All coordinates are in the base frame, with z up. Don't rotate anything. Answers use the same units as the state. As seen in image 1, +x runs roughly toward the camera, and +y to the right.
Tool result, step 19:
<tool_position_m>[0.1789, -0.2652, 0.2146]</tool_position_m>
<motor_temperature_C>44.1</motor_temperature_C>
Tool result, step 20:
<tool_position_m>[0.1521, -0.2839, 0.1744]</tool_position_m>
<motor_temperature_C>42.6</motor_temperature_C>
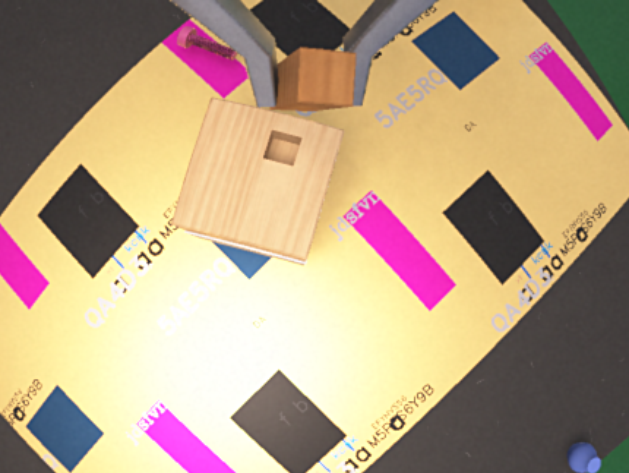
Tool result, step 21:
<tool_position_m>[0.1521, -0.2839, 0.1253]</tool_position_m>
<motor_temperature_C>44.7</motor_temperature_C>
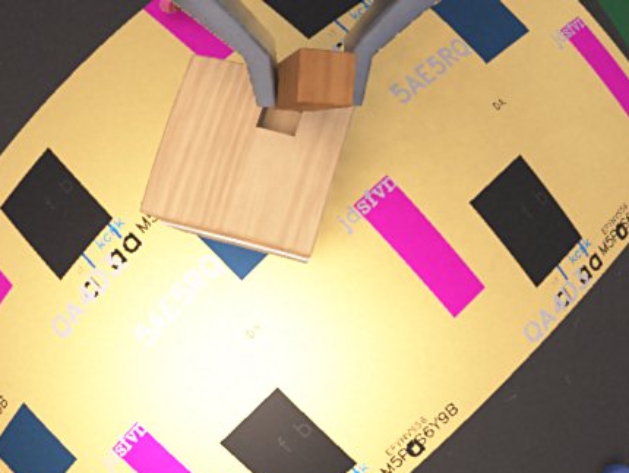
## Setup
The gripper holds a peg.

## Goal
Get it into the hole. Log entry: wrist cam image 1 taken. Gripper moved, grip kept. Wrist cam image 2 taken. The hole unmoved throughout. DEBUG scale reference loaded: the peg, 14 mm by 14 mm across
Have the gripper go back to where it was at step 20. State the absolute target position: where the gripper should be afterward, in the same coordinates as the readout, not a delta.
[0.1521, -0.2839, 0.1744]
